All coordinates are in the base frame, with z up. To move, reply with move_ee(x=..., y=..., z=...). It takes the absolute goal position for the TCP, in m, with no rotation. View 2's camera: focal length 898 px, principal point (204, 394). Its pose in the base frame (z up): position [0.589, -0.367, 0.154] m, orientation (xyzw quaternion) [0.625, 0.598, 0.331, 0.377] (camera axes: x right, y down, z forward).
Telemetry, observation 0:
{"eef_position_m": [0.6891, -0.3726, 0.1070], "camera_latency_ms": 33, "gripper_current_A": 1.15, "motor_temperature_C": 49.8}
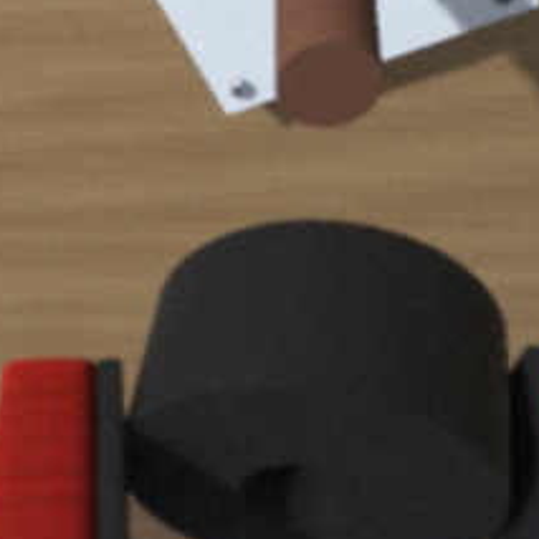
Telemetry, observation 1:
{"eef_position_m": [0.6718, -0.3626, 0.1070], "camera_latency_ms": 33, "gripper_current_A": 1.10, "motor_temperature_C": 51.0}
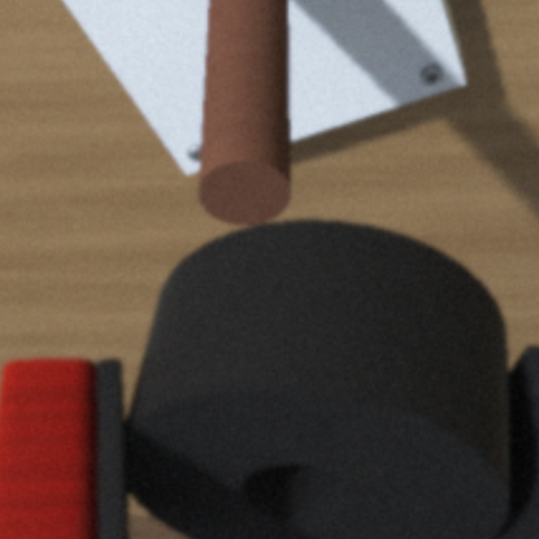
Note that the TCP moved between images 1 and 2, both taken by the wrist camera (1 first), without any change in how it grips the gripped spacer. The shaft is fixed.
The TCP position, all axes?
[0.6718, -0.3626, 0.1070]
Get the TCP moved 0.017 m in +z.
move_ee(x=0.6718, y=-0.3626, z=0.1240)
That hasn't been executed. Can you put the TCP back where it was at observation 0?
move_ee(x=0.6891, y=-0.3726, z=0.1070)
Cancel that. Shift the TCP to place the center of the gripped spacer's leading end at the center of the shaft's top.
move_ee(x=0.6774, y=-0.3720, z=0.0806)
